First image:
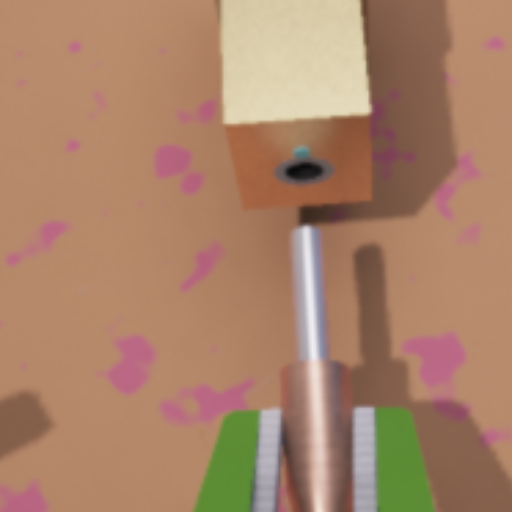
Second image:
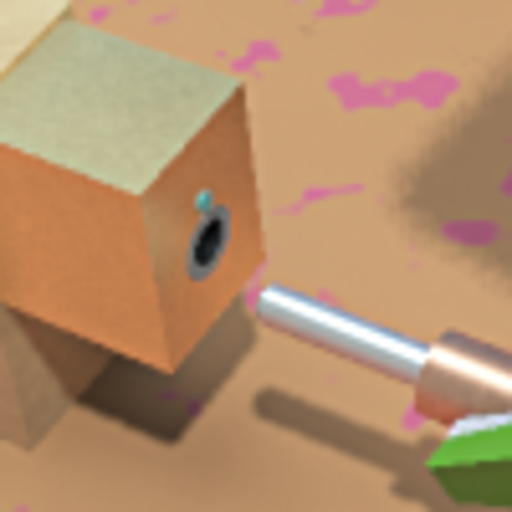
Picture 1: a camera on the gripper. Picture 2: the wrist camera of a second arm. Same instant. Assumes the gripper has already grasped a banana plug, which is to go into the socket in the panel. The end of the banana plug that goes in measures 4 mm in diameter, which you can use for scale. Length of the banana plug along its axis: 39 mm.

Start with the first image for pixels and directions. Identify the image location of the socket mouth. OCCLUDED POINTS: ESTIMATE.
(304, 171)
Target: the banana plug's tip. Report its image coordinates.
(305, 229)
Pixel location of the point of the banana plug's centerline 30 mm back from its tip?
(320, 469)
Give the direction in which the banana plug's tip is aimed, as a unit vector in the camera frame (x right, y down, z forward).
[-0.08, -0.86, 0.50]
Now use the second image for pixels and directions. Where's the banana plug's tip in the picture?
(263, 301)
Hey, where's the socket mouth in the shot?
(208, 242)
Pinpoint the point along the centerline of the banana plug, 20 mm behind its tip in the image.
(456, 380)
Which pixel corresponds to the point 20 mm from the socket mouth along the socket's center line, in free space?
(401, 316)
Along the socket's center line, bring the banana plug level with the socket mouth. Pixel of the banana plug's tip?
(212, 281)
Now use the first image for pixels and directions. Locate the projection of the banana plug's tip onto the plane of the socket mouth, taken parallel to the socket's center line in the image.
(303, 188)
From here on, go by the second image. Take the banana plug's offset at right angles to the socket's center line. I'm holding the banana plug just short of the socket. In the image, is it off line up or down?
down
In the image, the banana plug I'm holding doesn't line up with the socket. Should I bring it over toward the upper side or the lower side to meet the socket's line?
upper
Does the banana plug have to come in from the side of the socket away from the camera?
Yes
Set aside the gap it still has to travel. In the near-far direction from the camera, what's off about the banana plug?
It's too far from the camera.
